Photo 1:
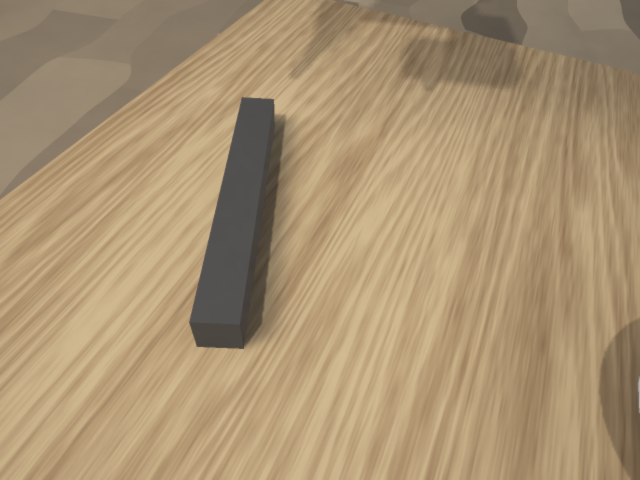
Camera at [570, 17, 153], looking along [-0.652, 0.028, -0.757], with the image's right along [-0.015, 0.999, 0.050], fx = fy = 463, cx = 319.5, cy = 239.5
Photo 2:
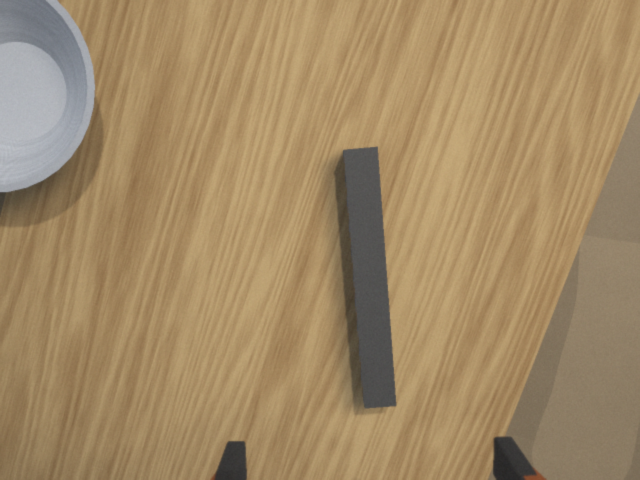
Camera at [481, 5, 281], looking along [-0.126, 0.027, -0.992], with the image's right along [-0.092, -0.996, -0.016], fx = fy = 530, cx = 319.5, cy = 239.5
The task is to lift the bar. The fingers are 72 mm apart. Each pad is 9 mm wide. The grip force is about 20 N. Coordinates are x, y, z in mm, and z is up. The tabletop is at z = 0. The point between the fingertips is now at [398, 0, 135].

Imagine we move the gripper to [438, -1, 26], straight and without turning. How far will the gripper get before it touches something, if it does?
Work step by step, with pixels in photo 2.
Path of the gripper's tip: [369, 457] to [348, 260]
Height above the table: 135 mm to 26 mm
Nothing is in the way.
Answer: All the way
